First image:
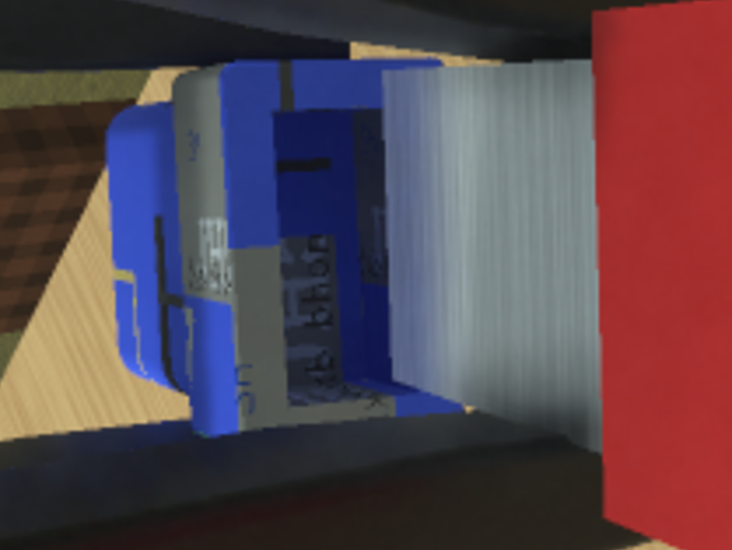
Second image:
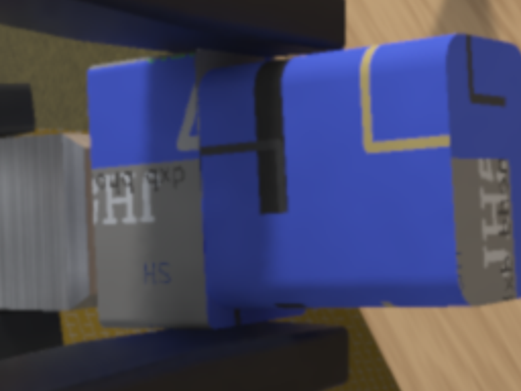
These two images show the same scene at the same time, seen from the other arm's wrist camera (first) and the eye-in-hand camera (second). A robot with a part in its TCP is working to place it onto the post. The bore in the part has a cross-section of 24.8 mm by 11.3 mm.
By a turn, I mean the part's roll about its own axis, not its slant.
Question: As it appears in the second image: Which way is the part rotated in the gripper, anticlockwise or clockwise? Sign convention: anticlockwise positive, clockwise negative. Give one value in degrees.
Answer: 0
